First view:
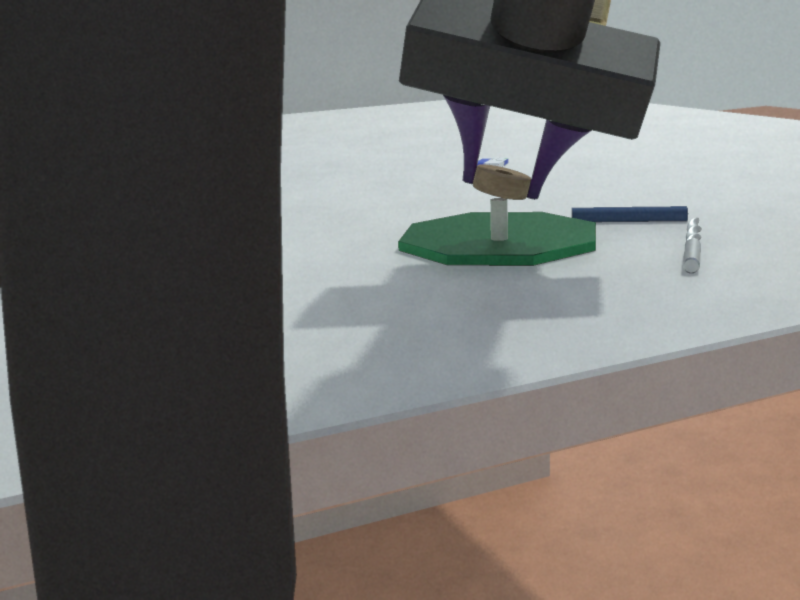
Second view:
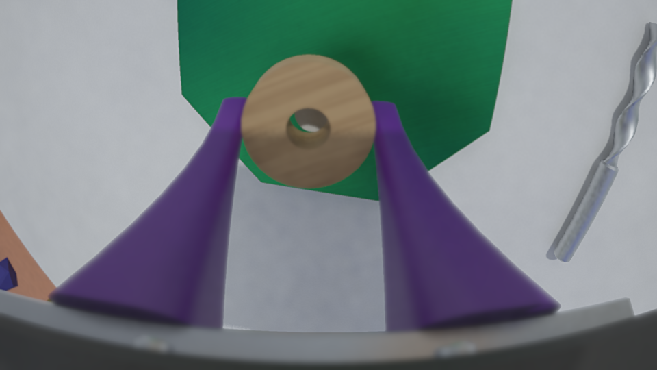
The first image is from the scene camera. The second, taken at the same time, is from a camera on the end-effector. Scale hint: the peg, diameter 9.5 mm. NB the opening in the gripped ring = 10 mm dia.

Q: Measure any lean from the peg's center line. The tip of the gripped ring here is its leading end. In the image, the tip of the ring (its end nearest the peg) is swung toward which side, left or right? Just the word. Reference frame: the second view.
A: left

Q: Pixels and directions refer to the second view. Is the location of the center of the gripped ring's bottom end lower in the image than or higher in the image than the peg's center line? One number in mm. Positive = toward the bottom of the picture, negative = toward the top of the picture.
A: -1

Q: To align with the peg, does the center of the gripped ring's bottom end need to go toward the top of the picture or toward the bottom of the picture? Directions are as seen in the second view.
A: down

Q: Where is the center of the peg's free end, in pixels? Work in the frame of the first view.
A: [498, 199]

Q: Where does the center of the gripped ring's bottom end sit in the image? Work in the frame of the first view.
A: [499, 191]

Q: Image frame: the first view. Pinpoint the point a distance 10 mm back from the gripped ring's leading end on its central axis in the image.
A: [503, 174]

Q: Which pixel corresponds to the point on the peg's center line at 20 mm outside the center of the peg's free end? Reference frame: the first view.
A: [498, 163]

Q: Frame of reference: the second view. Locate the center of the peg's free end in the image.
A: [311, 114]

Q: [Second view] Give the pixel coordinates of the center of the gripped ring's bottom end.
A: [308, 114]

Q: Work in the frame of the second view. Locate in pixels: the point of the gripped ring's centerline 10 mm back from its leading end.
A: [308, 127]

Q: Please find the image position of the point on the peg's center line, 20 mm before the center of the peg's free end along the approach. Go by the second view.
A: [288, 142]

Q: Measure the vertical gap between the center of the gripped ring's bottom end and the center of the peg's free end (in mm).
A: 4 mm

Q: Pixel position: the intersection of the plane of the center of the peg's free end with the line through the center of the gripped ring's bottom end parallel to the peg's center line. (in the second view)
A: [312, 109]

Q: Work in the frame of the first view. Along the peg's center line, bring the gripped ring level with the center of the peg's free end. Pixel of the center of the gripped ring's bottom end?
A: [499, 199]

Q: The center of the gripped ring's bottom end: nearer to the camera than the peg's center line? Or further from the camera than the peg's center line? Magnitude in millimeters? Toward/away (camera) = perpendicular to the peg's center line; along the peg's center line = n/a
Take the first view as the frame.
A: further, 1 mm
